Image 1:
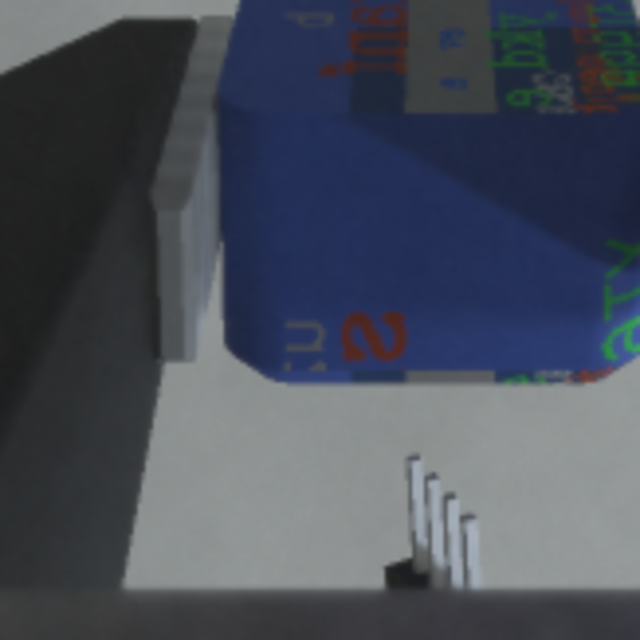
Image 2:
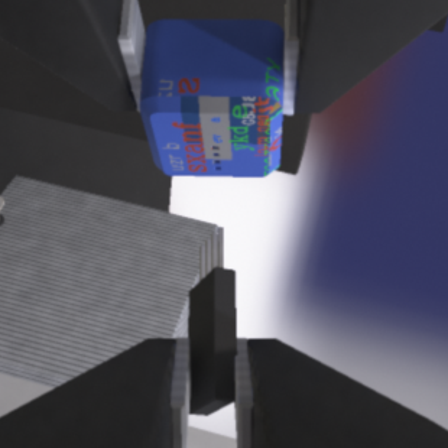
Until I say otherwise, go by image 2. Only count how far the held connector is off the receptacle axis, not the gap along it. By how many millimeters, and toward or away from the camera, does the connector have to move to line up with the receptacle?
1.4 mm away from the camera.
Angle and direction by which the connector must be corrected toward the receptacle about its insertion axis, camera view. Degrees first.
25° counterclockwise
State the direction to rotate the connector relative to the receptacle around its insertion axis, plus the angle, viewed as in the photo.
counterclockwise, 25°
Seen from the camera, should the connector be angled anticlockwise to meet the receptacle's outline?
Yes
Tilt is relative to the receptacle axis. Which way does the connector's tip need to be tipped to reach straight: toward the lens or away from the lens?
Toward the lens, by 4°.
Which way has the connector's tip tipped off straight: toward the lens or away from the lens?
Away from the lens, by 4°.
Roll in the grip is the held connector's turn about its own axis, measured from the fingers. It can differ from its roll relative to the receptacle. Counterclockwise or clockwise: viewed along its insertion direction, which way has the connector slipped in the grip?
It has slipped clockwise in the grip.
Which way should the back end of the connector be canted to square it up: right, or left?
It should be canted left.
